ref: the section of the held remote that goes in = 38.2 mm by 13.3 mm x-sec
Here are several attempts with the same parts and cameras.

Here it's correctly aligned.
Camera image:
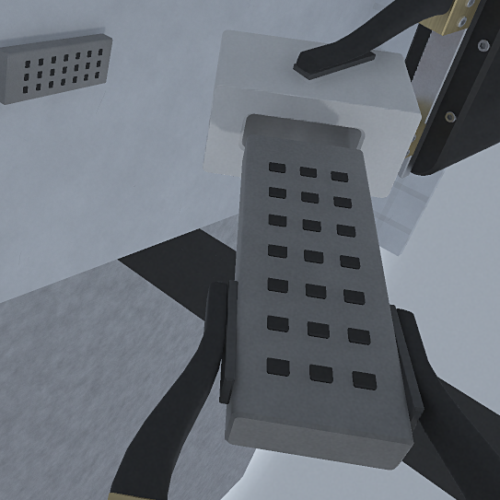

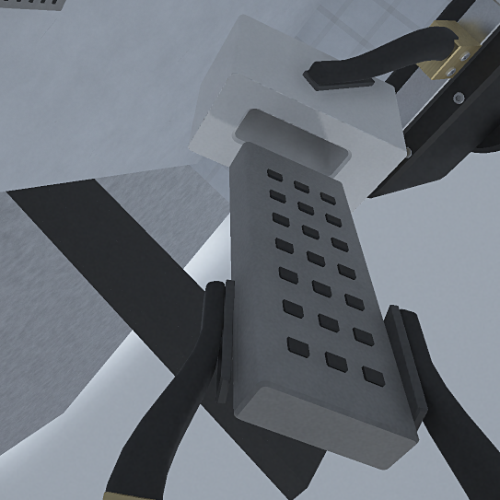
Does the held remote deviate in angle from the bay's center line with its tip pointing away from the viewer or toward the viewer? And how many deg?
10° away
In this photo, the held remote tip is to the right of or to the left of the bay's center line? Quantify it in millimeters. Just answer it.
1.8 mm left
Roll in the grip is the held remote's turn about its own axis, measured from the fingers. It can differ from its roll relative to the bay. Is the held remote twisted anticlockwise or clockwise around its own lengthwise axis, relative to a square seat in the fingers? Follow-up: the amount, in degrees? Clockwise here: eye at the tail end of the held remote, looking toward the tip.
18° clockwise
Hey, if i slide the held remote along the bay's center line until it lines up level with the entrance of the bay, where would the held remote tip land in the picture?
(286, 153)

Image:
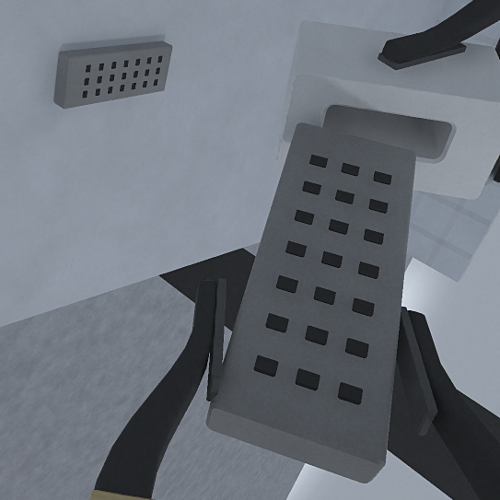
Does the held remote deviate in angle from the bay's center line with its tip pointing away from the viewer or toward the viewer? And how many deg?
5° toward
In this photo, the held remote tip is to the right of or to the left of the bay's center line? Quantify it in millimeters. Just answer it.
10.6 mm left
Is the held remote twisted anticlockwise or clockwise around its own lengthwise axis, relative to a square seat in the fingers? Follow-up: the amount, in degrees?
1° anticlockwise
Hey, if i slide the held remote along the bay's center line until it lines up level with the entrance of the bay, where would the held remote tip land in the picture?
(351, 141)

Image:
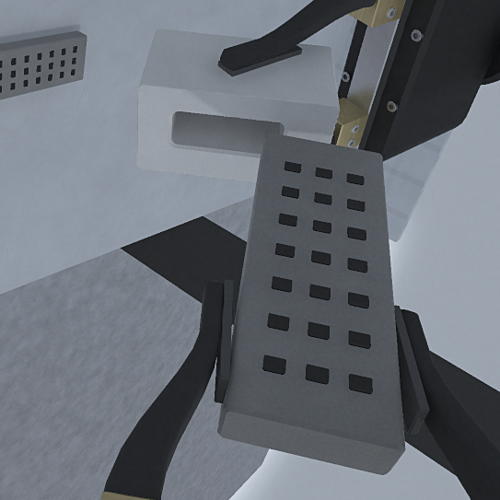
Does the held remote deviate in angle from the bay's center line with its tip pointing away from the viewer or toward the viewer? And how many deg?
1° away
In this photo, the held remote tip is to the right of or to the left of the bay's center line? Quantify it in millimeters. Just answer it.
31.7 mm right
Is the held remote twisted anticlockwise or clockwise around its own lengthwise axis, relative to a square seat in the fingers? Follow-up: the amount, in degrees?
0°
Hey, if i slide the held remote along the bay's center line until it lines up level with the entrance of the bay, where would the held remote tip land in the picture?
(318, 136)

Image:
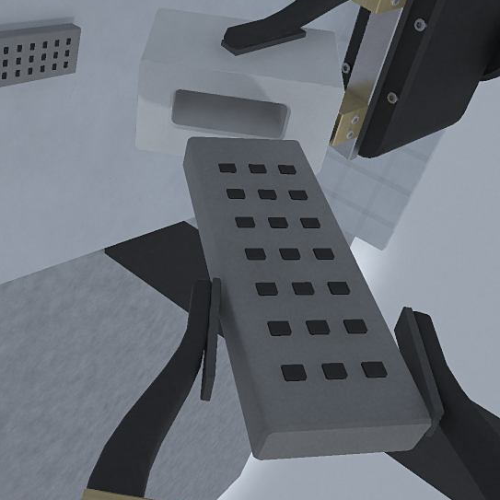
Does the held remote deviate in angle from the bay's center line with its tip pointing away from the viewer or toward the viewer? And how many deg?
1° toward
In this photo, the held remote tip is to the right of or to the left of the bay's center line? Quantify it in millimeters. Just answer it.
5.3 mm right
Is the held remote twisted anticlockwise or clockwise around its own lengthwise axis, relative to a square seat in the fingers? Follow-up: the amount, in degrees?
3° clockwise
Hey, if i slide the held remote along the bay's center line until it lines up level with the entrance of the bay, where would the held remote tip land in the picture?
(242, 128)

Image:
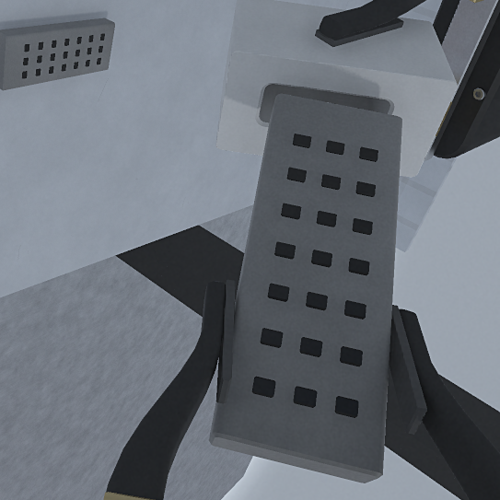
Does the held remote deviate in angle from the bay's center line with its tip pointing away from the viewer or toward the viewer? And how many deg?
15° toward
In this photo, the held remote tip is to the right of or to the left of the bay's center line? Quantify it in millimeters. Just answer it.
3.3 mm right
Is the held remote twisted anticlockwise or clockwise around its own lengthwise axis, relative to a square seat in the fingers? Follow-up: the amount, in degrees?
1° anticlockwise
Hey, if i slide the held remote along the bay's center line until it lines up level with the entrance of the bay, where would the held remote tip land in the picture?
(333, 108)

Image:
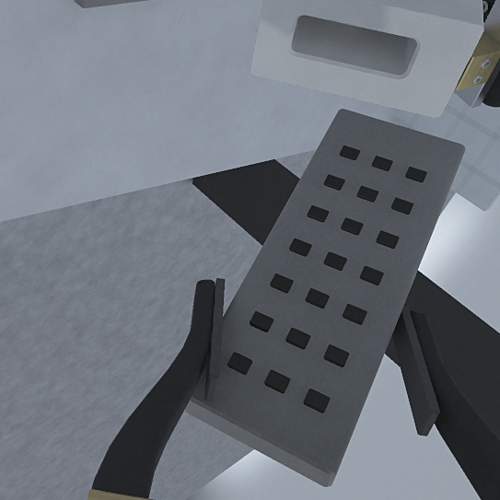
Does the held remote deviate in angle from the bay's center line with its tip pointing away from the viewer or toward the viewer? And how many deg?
7° toward
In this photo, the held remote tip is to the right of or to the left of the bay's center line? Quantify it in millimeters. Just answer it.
17.9 mm right
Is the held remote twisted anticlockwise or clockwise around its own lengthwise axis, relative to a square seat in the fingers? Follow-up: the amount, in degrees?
10° anticlockwise
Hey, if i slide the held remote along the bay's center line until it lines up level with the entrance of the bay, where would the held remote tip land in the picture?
(402, 80)

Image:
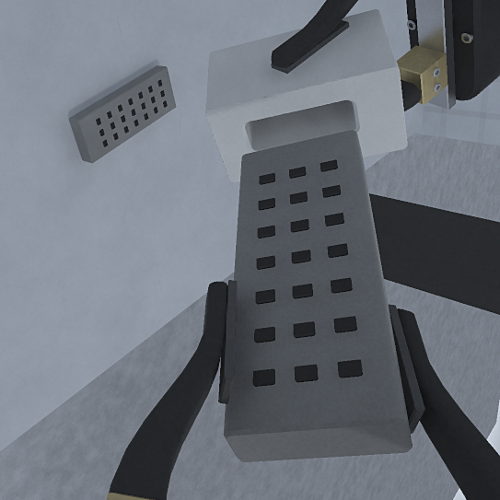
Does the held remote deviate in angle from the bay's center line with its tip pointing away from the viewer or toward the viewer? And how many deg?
4° away
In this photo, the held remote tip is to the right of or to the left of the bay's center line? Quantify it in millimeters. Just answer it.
0.8 mm left
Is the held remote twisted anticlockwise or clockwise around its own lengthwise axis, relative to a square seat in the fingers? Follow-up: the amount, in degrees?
26° anticlockwise
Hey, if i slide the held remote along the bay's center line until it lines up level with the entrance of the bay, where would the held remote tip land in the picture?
(296, 113)
